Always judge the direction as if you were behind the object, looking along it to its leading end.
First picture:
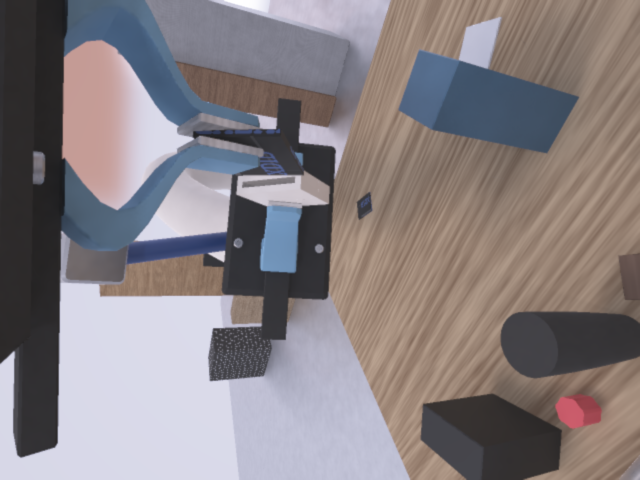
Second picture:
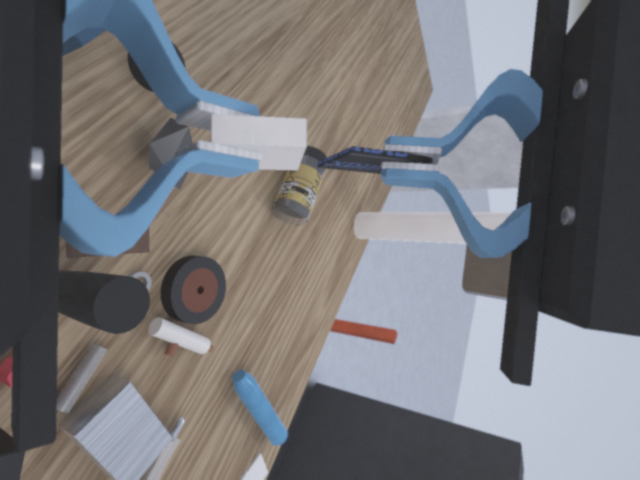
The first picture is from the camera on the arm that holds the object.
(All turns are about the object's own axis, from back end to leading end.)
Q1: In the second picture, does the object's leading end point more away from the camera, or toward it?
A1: toward
